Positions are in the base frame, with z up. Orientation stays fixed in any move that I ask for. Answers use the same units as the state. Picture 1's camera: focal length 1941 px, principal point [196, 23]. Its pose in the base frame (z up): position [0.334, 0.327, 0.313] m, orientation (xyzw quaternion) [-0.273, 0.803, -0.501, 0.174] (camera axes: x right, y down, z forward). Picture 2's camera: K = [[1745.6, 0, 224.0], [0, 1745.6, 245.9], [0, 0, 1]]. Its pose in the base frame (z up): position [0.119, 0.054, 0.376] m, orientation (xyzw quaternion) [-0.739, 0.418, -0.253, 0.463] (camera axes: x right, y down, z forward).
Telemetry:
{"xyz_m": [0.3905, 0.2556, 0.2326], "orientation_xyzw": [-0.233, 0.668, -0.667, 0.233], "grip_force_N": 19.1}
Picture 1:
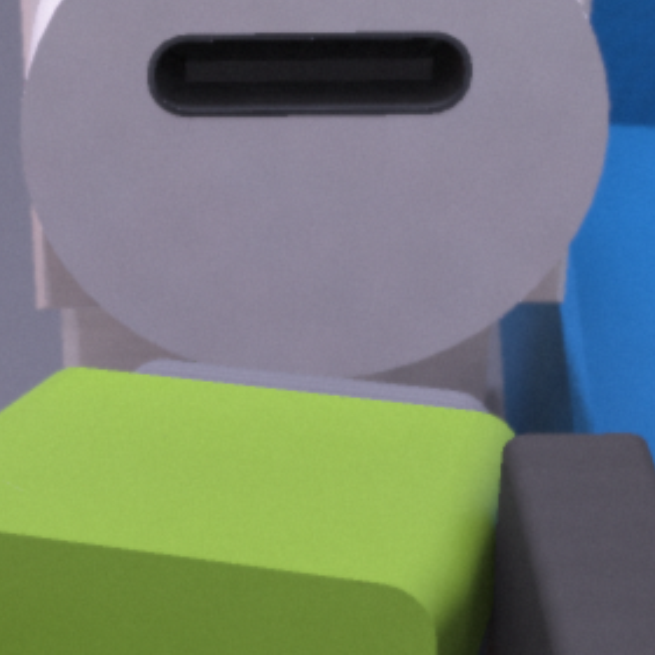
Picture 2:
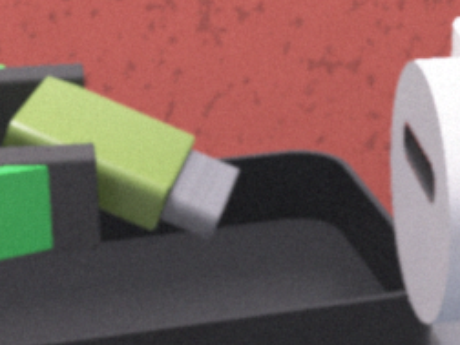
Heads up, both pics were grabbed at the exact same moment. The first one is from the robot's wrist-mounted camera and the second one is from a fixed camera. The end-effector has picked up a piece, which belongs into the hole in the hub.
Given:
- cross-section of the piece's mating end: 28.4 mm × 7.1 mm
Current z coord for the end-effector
0.2326 m
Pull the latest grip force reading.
19.1 N
